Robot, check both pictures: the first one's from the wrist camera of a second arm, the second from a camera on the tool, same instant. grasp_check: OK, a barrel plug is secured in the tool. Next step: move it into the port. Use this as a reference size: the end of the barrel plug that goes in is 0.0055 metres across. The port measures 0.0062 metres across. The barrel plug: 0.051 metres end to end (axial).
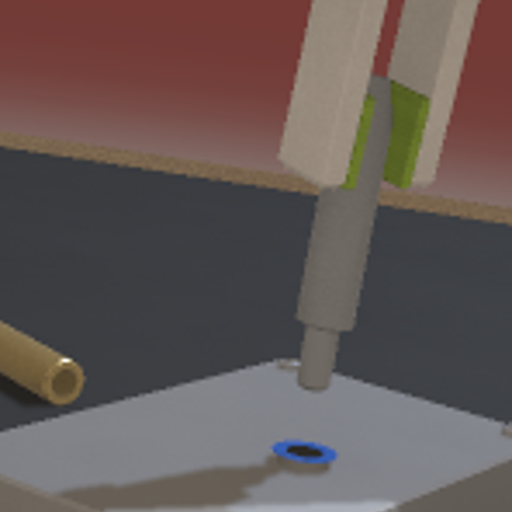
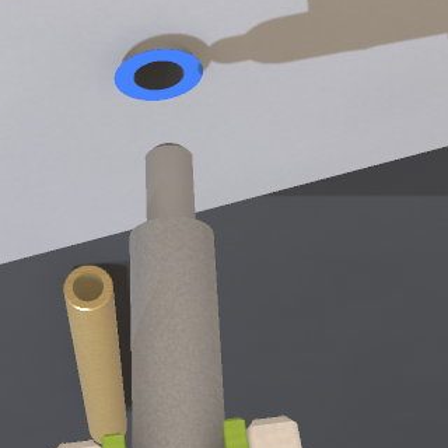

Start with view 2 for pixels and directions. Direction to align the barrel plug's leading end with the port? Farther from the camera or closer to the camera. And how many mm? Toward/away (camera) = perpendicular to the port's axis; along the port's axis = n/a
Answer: closer, 0.3 mm
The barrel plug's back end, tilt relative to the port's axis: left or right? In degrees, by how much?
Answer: left, 5°
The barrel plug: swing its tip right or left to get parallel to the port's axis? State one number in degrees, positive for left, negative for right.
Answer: 5
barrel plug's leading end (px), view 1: (311, 388)
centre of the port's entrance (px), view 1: (304, 451)
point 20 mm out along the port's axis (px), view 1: (319, 333)
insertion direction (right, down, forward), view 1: [-0.11, 0.96, 0.24]
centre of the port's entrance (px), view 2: (158, 75)
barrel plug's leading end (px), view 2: (168, 151)
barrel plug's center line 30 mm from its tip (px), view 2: (177, 404)
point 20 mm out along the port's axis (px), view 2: (178, 221)
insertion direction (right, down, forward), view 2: [-0.11, -0.81, 0.57]
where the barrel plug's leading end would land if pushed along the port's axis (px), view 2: (158, 76)
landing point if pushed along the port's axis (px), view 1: (303, 451)
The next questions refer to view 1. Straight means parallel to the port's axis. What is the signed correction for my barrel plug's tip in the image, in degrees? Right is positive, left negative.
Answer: 3°
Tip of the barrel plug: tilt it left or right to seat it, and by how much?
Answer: Right by 3°
